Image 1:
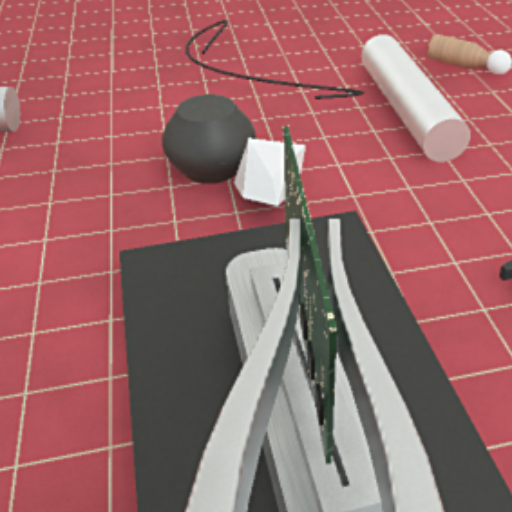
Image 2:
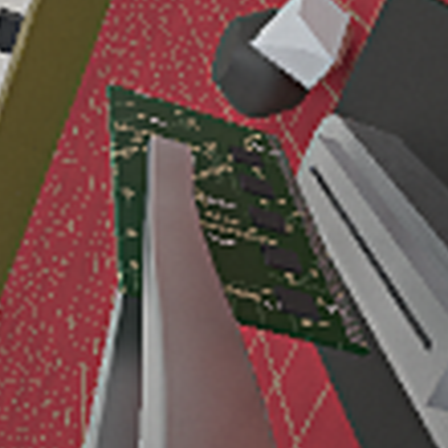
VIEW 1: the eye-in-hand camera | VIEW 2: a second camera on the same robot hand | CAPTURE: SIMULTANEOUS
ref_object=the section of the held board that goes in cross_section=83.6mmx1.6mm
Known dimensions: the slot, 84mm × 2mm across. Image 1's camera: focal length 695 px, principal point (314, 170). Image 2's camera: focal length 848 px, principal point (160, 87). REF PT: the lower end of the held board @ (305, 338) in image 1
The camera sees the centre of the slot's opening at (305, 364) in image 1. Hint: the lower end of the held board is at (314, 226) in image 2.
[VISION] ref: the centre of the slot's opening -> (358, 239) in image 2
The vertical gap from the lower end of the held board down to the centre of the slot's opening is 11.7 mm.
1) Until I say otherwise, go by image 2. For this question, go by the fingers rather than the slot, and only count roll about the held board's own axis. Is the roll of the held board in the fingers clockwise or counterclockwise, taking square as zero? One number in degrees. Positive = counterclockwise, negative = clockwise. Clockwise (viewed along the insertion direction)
+9
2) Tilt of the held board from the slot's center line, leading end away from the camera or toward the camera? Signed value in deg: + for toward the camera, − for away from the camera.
-2
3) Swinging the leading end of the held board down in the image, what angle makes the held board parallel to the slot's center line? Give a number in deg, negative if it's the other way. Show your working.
Leading end at (314, 226)
50 mm back along its center line: (113, 167)
If it were straight, that would be at (113, 164)
The difference has a component of 2.4 px down in the image
At about 4.55 px/mm, that's 2.4 / 4.55 = 0.5 mm
Its back end leans asin(0.5 / 50) = 1° that way, so its leading end points up in the image
=> +1
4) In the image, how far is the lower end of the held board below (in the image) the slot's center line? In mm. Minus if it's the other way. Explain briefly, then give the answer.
Leading end at (314, 226), slot at (358, 239)
Gap along the axis ≈ 11.7 mm
Pushed straight in, it lands at (358, 239)
Its miss has a component of 0.1 px up in the image
Scale that way ≈ 4.25 px/mm
Offset = 0.1 / 4.25 = 0.0 mm
=> 0.0
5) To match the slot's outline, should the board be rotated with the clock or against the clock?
against
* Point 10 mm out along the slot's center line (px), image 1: (305, 342)
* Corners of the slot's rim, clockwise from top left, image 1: (273, 280), (278, 279), (348, 478), (341, 480)
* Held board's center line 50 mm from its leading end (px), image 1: (305, 209)
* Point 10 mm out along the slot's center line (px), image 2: (320, 228)
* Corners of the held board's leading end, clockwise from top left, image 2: (280, 140), (367, 343), (363, 350), (277, 144)
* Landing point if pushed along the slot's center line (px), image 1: (305, 364)
